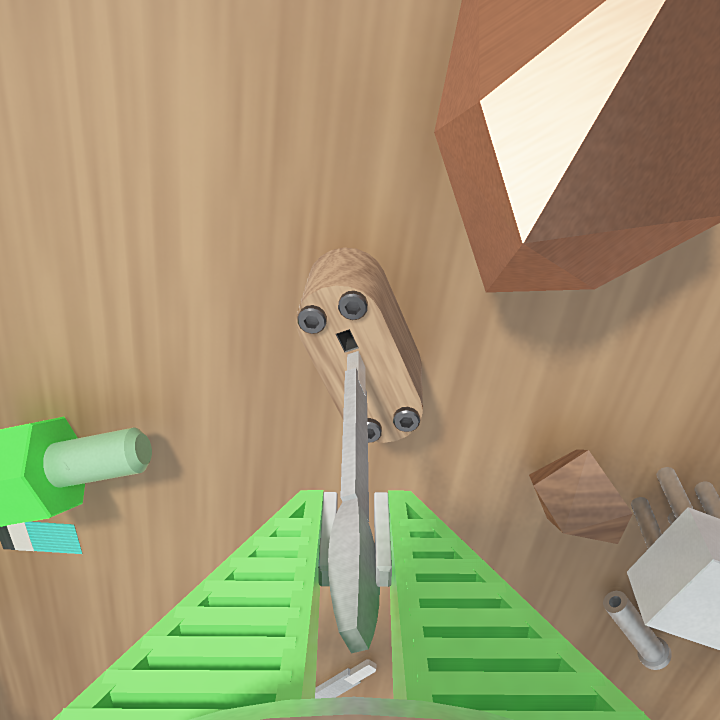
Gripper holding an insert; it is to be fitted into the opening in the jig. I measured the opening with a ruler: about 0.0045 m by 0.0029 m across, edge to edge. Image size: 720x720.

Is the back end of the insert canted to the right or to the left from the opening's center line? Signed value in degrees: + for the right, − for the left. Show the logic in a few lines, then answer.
Leading end at x=356, y=358
50 mm back along its center line: x=354, y=526
If it were straight, that would be at x=334, y=533
The difference has a component of 19.6 px to the right
At about 6.61 px/mm, that's 19.6 / 6.61 = 3.0 mm
Its back end leans asin(3.0 / 50) = 3° that way, so its leading end points to the left
Final answer: 3
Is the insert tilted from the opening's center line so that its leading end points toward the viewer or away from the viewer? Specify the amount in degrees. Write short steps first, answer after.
If it were straight, the insert would be seen about 32° from end-on
It's seen about 30° from end-on
Its back end leans 32 - 30 = 2° toward the viewer, so its leading end points away from the viewer
Final answer: Away, 2°
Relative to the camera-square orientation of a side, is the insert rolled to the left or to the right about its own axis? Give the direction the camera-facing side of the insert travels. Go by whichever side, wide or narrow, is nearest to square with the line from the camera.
Left
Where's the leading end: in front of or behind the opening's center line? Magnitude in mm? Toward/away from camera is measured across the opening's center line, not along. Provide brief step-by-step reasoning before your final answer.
Leading end at x=356, y=358, opening at x=347, y=341
Gap along the axis ≈ 0.2 mm
Pushed straight in, it lands at x=356, y=358
Its miss has a component of 15.8 px away from the viewer
Scale that way ≈ 4.0 px/mm
Offset = 15.8 / 4.0 = 4.0 mm
Final answer: Behind, 4.0 mm
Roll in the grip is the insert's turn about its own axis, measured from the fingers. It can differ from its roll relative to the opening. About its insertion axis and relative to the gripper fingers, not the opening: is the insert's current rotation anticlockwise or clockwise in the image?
anticlockwise
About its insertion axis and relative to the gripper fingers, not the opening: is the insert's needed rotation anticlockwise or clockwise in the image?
clockwise
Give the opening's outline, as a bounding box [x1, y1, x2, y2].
[336, 330, 357, 351]
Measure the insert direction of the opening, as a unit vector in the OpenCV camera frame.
[0.06, -0.53, 0.85]
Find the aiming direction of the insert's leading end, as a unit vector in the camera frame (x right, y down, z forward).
[0.00, -0.51, 0.86]
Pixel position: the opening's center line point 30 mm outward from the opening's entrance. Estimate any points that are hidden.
x=333, y=428
